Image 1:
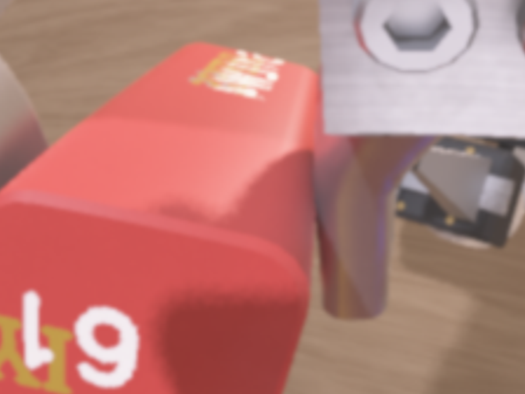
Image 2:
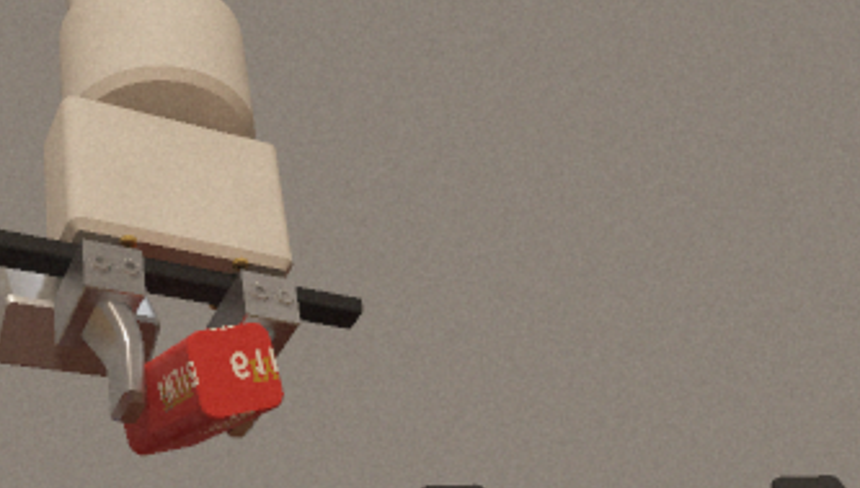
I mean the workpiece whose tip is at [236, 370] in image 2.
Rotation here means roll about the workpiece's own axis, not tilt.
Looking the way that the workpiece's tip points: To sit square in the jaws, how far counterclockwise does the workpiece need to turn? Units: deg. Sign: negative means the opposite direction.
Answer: 18
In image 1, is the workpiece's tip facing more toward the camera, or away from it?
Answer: Away
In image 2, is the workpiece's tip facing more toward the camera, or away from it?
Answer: Toward
